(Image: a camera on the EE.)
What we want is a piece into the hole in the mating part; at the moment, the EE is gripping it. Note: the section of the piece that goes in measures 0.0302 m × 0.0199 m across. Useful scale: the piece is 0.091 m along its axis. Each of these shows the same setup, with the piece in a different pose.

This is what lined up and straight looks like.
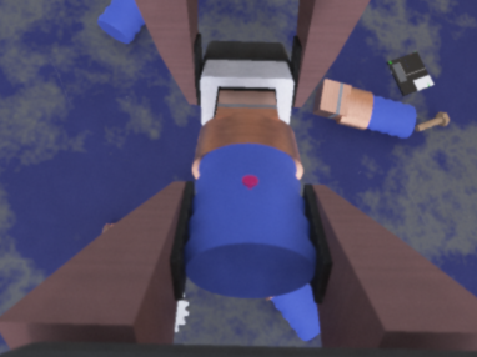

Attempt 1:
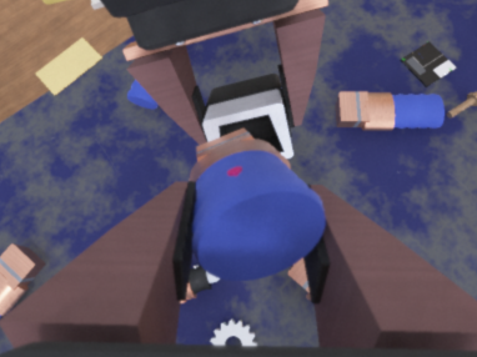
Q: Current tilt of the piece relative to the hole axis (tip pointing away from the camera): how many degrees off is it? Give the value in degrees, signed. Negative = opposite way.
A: 15
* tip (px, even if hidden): [227, 155]
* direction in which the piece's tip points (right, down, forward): [-0.11, -0.25, 0.96]
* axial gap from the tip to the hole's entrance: 12.3 mm
